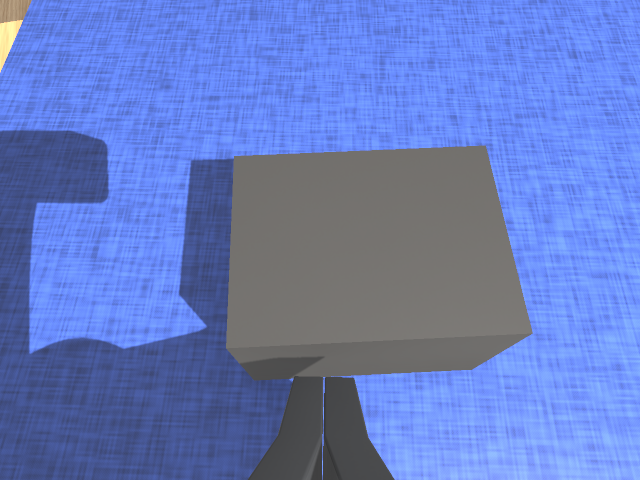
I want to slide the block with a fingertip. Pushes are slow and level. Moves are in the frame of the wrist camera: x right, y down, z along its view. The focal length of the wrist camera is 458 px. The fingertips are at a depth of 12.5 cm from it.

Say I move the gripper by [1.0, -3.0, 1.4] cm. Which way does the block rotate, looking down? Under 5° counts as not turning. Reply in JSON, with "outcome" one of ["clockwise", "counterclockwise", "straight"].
{"outcome": "straight"}

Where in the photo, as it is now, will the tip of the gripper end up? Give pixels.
[354, 296]

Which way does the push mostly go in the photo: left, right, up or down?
up

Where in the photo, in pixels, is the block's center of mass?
[362, 271]

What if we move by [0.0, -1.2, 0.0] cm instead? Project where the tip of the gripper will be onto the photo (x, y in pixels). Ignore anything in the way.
[323, 367]

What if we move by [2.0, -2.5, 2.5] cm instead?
[383, 305]

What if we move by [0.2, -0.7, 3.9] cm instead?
[329, 352]

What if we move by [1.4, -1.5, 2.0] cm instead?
[366, 341]

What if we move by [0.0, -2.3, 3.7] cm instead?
[322, 307]

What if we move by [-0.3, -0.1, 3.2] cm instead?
[312, 373]
